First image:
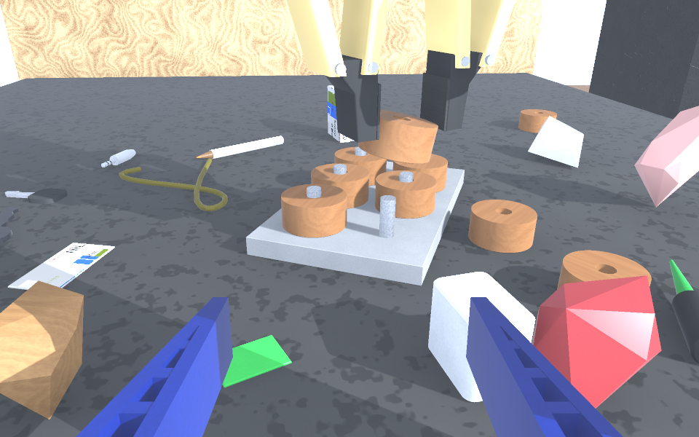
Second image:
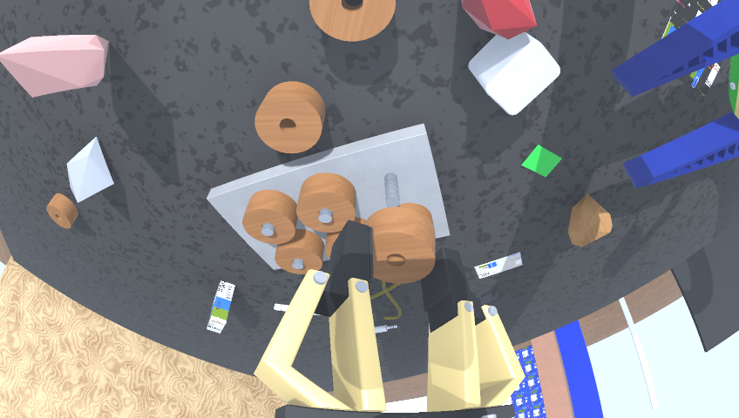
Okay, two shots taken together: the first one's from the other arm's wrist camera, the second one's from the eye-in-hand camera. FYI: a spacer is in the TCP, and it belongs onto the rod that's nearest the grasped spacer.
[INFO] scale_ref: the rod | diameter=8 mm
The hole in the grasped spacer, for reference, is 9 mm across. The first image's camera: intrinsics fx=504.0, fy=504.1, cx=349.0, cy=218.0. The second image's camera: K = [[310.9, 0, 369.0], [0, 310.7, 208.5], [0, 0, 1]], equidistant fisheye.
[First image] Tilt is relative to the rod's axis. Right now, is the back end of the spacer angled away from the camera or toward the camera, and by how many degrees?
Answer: Away from the camera, 4 degrees
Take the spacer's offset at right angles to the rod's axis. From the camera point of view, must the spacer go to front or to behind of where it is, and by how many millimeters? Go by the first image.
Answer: To behind, 2.8 mm
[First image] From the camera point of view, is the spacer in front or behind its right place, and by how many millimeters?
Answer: In front, 2.8 mm
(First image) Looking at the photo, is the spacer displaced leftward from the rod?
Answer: No
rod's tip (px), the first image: [388, 197]
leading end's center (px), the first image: [393, 152]
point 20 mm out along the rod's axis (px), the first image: [389, 160]
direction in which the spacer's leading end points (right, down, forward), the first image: [-0.19, 0.92, 0.34]
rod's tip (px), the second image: [393, 202]
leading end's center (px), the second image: [399, 234]
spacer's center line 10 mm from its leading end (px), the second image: [397, 248]
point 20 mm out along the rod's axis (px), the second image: [395, 230]
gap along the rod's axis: 25.1 mm
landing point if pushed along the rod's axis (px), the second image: [395, 198]
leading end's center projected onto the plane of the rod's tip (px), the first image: [391, 200]
